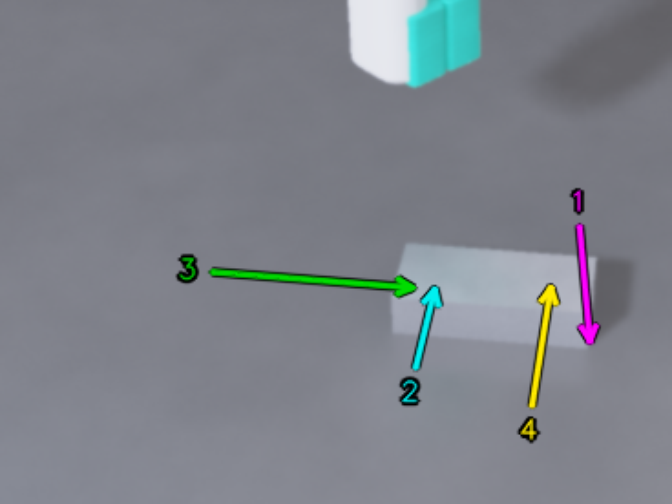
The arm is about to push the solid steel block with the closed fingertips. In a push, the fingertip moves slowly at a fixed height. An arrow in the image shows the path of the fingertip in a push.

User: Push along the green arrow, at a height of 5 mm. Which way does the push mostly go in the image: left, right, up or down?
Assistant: right

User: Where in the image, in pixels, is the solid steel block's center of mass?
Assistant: (495, 295)

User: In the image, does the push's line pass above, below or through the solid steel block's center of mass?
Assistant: Through it

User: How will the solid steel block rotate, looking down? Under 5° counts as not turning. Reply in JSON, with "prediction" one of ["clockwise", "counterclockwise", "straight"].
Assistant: {"prediction": "straight"}
